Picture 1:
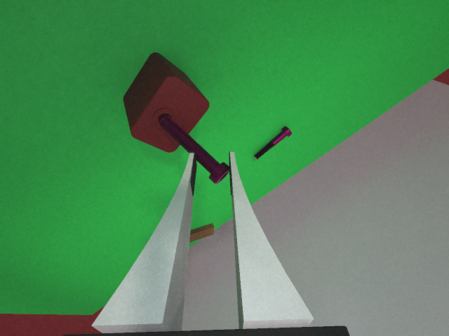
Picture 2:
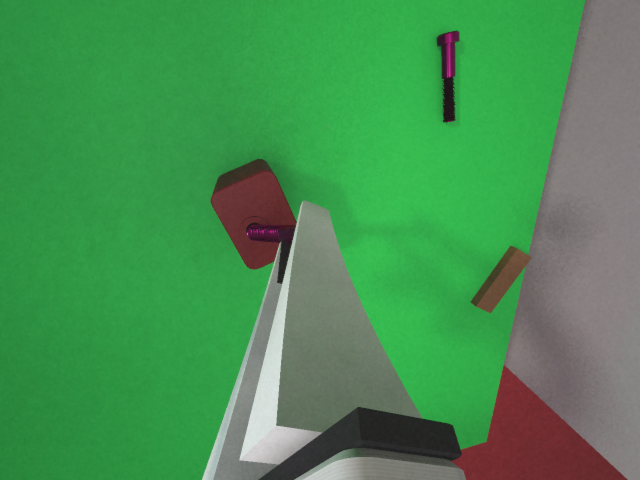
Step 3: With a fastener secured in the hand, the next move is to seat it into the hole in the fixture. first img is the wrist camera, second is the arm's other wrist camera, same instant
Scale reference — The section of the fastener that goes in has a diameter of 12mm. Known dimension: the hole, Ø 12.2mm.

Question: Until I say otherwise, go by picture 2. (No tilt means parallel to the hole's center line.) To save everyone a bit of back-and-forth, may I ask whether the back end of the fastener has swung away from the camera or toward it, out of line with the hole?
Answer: Toward
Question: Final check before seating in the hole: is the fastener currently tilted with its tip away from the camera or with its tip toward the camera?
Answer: It is tilted with its tip 14° away from the camera.
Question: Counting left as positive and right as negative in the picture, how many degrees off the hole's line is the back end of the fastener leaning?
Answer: -30°
